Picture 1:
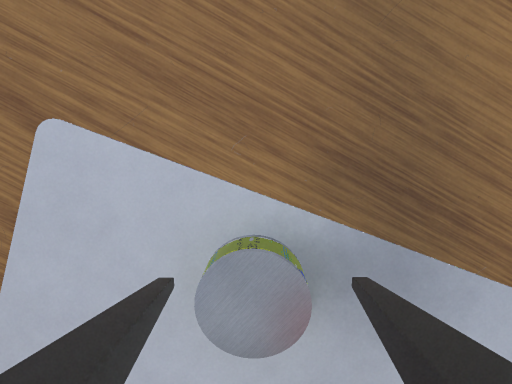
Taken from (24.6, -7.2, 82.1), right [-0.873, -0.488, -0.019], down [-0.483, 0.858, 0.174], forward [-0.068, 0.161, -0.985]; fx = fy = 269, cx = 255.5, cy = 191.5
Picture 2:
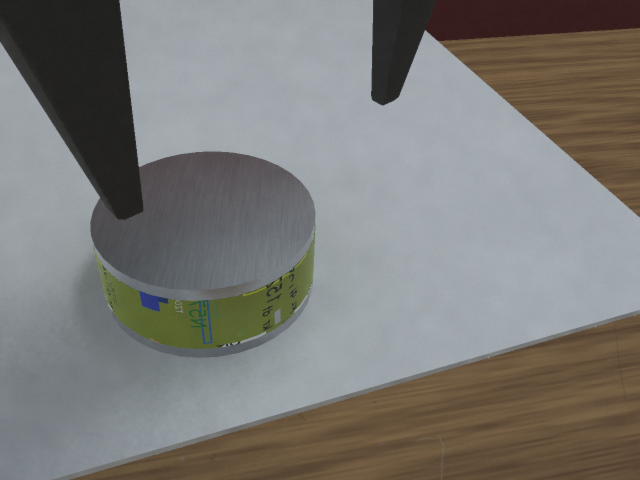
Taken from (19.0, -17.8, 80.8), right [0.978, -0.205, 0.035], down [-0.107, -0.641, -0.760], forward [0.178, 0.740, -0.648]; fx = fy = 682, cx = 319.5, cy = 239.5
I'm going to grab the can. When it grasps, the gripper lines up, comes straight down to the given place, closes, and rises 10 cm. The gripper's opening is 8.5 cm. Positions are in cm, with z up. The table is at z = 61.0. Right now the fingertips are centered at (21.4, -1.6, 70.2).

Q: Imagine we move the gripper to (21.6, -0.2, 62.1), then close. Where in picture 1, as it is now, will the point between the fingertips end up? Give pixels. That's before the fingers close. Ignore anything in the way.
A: (251, 242)

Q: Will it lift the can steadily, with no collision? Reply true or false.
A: false
